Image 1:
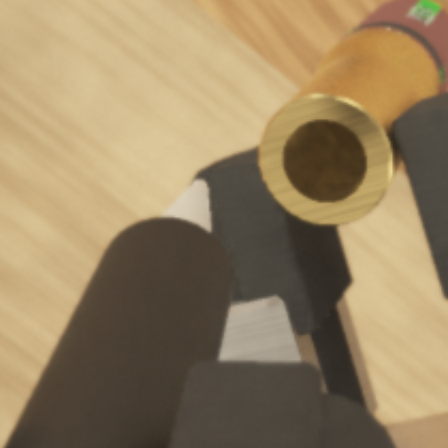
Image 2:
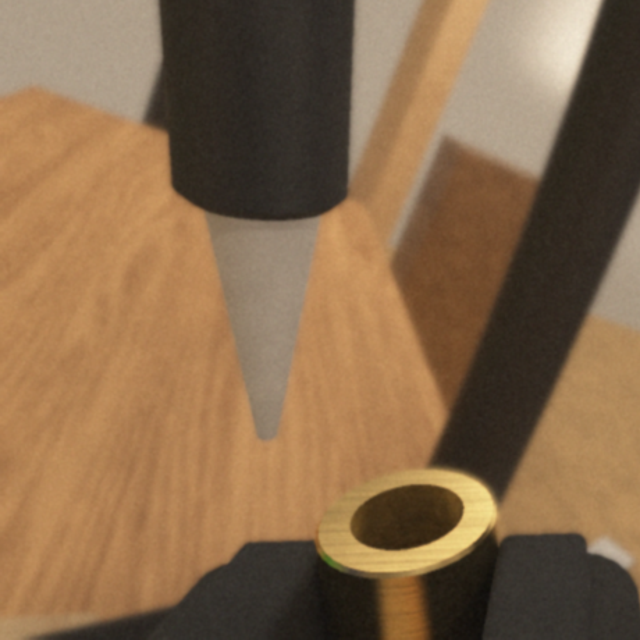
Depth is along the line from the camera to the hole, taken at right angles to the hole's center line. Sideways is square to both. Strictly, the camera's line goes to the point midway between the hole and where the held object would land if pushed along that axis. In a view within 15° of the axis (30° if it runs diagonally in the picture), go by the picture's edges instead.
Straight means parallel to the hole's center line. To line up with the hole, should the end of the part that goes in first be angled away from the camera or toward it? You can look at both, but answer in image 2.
toward
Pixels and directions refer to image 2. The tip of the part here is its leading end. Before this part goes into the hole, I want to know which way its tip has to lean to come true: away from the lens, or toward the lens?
Toward the lens
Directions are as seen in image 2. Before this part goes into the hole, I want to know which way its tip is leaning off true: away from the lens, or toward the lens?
Away from the lens
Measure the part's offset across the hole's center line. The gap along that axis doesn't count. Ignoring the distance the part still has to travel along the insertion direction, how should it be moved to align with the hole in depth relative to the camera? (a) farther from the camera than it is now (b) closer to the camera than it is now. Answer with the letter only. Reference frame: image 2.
b
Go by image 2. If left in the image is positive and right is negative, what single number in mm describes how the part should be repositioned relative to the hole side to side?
-12.9 mm
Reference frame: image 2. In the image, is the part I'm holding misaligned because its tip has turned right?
No
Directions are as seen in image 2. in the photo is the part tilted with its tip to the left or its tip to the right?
left
